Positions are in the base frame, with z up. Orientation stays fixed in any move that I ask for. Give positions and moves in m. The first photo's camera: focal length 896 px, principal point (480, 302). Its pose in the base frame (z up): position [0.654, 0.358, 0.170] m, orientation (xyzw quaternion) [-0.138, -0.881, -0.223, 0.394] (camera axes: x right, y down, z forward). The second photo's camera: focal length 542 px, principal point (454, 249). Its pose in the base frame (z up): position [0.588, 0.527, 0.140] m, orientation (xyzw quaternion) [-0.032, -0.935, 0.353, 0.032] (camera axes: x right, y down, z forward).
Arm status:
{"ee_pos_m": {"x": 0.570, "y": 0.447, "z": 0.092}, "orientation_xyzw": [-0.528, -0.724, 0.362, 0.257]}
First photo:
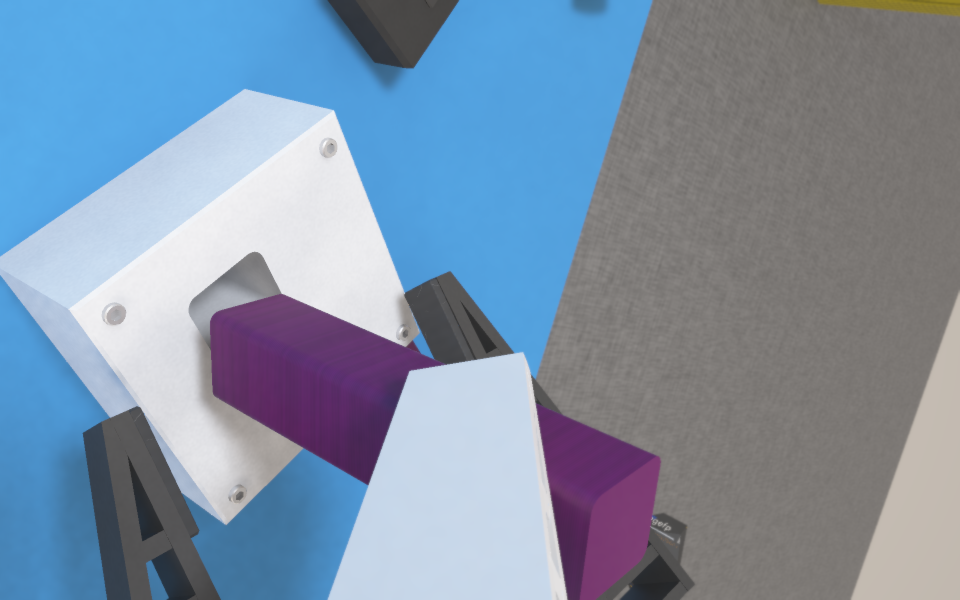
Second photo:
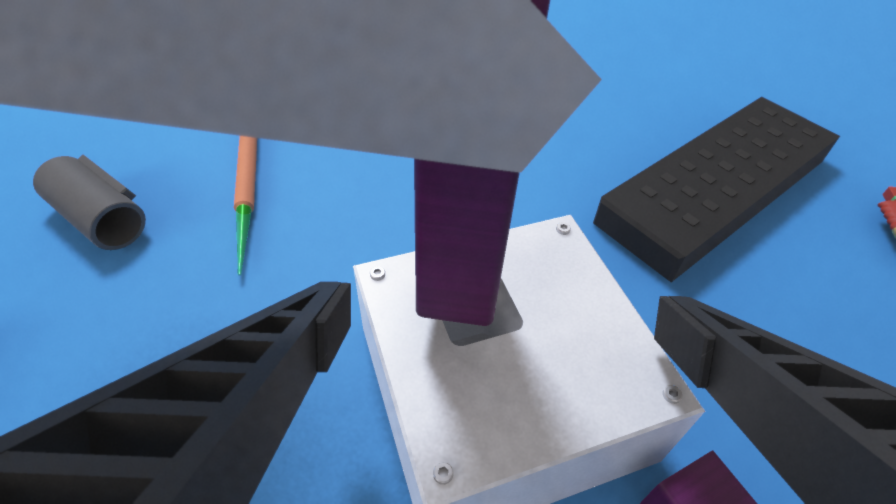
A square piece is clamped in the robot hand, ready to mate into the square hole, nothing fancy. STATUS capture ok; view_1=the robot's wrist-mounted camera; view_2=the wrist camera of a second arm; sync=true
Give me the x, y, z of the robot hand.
{"x": 0.570, "y": 0.447, "z": 0.092}
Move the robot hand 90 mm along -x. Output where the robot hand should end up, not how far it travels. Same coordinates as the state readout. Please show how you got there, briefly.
Now at {"x": 0.570, "y": 0.447, "z": 0.092}
Move by {"x": -0.090, "y": 0.000, "z": 0.000}
x: 0.570 - 0.090 = 0.480
y: 0.447 + 0.000 = 0.447
z: 0.092 + 0.000 = 0.092
Final answer: {"x": 0.480, "y": 0.447, "z": 0.092}
